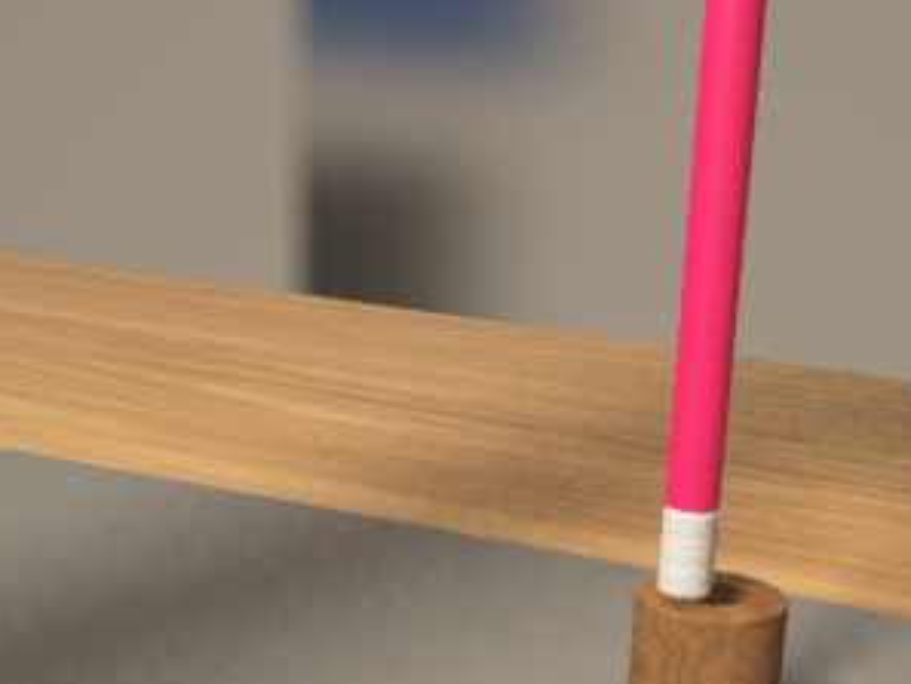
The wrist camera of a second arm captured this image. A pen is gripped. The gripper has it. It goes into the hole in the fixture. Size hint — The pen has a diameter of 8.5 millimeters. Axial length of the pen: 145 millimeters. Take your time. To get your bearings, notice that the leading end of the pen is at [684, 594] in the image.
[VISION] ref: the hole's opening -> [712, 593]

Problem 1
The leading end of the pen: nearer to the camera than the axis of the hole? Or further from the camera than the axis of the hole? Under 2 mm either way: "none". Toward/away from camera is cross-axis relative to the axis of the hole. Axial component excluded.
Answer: nearer
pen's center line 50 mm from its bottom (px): [712, 271]
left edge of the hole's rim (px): [676, 589]
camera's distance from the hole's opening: 22.6 cm
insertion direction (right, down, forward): [-0.07, 0.95, 0.29]
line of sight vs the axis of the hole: 71°
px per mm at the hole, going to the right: 6.2
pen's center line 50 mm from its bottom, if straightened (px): [712, 271]
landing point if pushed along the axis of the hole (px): [683, 603]
